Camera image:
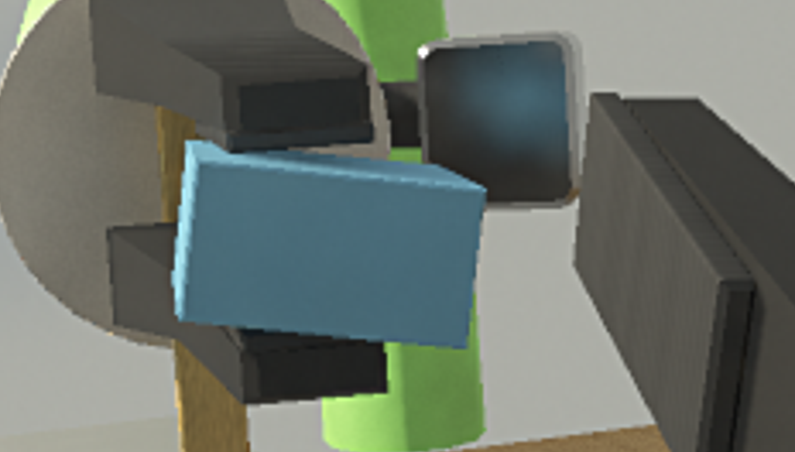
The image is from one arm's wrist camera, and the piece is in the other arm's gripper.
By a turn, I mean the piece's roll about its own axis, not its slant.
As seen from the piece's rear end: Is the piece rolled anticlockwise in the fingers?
yes

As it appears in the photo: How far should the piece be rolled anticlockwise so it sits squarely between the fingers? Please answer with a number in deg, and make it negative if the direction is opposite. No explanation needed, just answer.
+10

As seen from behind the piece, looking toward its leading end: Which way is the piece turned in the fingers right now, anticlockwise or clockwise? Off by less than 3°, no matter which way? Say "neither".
anticlockwise

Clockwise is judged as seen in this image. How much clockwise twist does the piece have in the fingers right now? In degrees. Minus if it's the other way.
+10
